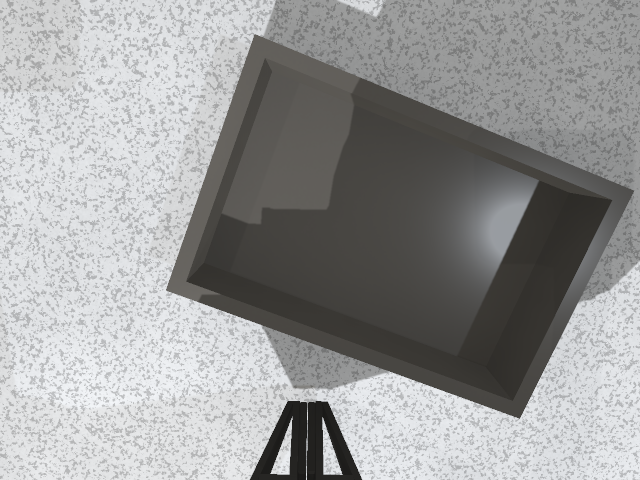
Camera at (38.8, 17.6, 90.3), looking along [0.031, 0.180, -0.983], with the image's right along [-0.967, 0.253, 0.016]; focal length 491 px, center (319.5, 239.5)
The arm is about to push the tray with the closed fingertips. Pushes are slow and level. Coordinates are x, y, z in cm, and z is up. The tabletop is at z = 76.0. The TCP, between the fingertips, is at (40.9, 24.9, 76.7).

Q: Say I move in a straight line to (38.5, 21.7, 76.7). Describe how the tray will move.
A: It slides along with almost no turn.
